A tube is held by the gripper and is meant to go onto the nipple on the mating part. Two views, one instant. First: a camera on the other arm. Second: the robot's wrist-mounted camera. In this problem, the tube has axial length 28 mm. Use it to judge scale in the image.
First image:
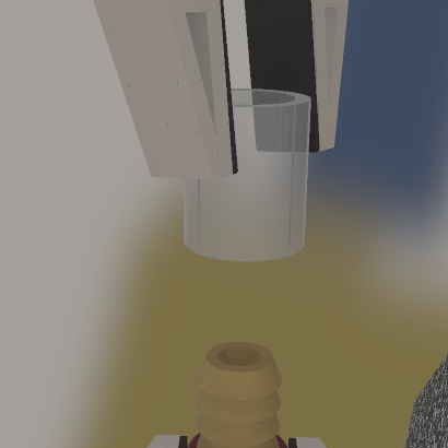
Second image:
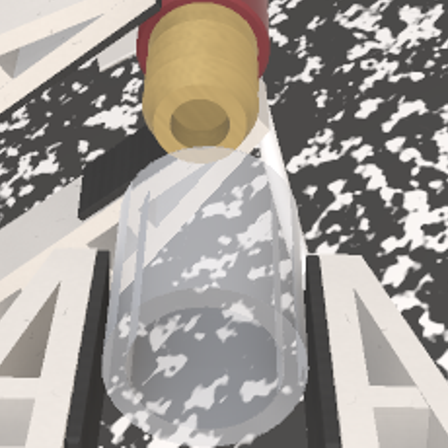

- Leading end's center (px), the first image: [244, 242]
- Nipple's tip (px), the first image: [239, 356]
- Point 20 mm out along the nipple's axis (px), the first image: [241, 262]
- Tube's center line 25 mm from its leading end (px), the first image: [246, 111]
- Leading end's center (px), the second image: [209, 219]
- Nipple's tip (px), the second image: [199, 124]
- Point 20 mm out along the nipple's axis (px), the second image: [196, 207]
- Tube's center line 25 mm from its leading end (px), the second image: [205, 353]
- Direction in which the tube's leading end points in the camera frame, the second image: [0.00, -0.44, 0.90]
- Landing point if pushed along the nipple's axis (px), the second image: [211, 120]
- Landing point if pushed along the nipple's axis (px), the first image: [242, 352]
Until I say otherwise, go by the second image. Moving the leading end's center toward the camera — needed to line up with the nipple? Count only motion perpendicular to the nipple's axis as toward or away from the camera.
No
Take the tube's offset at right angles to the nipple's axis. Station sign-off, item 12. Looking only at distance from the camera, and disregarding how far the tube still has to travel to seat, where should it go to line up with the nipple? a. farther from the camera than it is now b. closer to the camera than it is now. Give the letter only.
a
